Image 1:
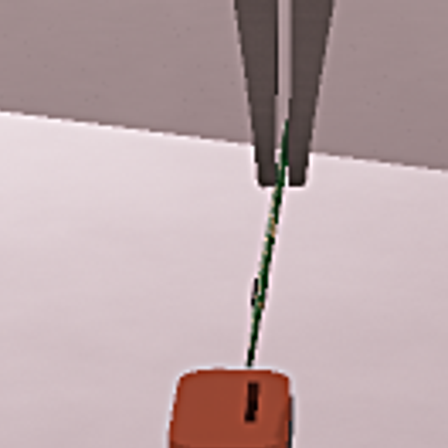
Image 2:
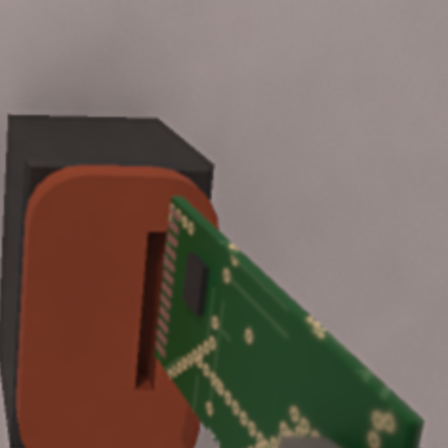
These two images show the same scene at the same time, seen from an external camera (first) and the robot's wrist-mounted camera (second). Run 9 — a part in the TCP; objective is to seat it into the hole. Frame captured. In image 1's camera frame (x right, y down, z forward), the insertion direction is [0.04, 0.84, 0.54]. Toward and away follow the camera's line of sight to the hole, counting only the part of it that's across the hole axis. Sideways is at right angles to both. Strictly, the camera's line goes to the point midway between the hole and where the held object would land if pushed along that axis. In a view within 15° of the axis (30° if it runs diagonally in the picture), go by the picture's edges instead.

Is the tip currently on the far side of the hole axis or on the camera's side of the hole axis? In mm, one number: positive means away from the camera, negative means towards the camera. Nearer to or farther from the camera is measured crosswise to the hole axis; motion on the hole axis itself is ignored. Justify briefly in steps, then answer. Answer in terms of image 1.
Image 1: tip at (251, 344), hole at (252, 402)
Image 2: tip at (167, 277), hole at (150, 312)
Let g be the gap along the axis, d the offset away from image 1's camera, and s the offset to the right in image 1
s ≈ -0.4 mm
In image 1 it looks 15.0 mm out along the axis: 0.92 g + 0.39 d = 15.0
In image 2 it looks -3.5 mm out along the axis: 0.41 g - 0.8 d + 0.44 s = -3.5
Solving: g = 11.9 mm, d = 10.3 mm
Final answer: +10.3
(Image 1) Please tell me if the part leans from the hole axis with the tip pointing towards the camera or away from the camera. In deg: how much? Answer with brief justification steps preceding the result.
If it were straight, the part would be seen about 69° from end-on
It's seen about 63° from end-on
Its rear end leans 69 - 63 = 6° towards the camera, so its tip points away from the camera
Final answer: Away, 6°
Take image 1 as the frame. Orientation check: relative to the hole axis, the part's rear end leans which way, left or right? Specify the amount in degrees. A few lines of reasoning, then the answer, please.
Tip at (251, 344)
50 mm back along its center line: (281, 167)
If it were straight, that would be at (252, 158)
The difference has a component of 29.2 px right
At about 3.96 px/mm, that's 29.2 / 3.96 = 7.4 mm
Its rear end leans asin(7.4 / 50) = 9° that way, so its tip points left
Final answer: Right, 9°
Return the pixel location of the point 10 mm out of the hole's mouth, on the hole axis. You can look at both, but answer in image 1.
(252, 366)
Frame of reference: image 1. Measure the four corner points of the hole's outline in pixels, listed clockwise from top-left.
(248, 382), (260, 382), (255, 423), (243, 423)
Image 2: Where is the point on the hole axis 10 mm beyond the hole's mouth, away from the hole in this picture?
(164, 336)
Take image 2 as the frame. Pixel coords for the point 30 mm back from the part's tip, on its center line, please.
(258, 385)
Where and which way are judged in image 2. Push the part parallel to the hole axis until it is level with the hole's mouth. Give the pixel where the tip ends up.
(150, 252)
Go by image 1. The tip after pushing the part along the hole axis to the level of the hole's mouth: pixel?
(250, 387)
